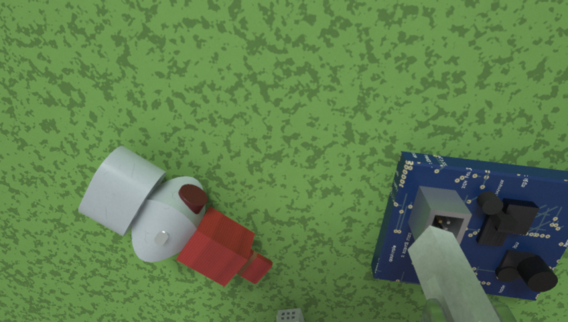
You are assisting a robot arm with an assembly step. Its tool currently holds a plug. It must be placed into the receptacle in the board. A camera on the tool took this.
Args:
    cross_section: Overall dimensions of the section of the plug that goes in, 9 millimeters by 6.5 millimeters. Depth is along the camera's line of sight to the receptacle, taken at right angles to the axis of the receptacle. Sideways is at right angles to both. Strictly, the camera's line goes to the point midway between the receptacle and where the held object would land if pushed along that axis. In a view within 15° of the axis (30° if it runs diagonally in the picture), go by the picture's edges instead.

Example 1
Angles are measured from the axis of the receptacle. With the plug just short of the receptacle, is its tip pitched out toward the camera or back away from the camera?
Out toward the camera
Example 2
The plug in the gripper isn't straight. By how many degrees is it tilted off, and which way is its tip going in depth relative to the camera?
10°, tip toward the camera
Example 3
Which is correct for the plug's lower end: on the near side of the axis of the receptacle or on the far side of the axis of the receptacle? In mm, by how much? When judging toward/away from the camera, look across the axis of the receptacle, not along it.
2.9 mm to the near side
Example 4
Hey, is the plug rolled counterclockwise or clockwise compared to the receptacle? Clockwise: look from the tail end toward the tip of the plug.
Clockwise
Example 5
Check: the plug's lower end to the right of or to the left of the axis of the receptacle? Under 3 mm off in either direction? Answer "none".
Left
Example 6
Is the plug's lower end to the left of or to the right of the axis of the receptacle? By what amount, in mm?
4.0 mm left
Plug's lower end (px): (429, 240)
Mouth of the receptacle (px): (444, 232)
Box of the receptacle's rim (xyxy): [424, 214, 464, 248]
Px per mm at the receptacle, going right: 4.2
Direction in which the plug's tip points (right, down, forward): [0.00, -0.56, 0.83]
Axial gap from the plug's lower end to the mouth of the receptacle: 4.4 mm
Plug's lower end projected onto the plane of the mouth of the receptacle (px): (424, 229)
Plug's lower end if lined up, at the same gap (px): (449, 243)
